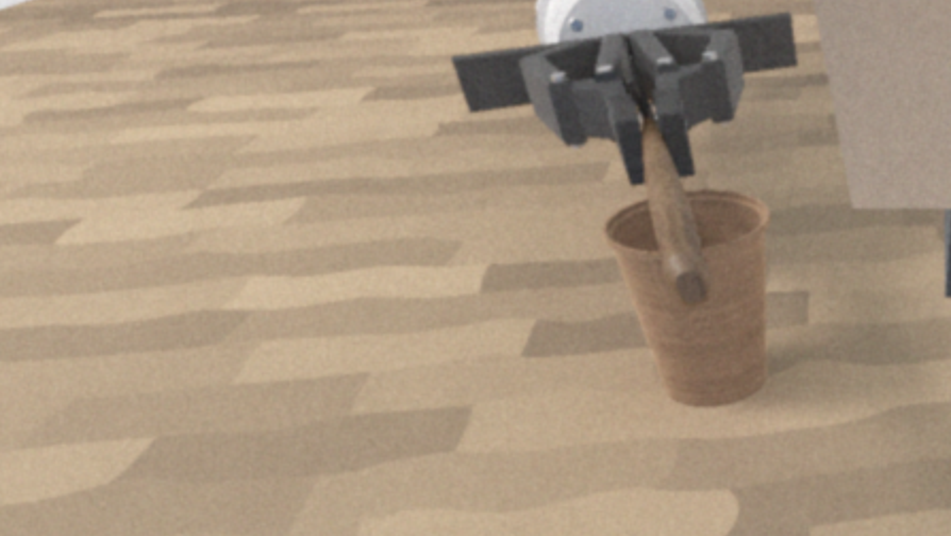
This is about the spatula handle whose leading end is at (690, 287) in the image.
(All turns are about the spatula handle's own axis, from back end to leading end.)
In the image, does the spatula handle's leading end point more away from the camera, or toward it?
Toward
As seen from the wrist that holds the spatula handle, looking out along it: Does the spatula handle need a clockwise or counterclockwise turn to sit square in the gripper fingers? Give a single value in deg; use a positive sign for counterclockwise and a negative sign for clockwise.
11
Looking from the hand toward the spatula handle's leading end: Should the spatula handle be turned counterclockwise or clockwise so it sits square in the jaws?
Counterclockwise
